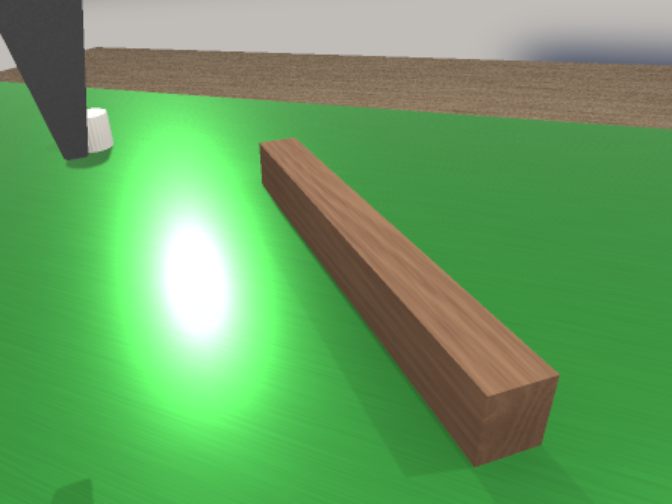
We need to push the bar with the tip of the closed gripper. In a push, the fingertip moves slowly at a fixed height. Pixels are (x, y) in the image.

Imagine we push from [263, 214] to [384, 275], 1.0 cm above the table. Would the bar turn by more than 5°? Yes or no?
No
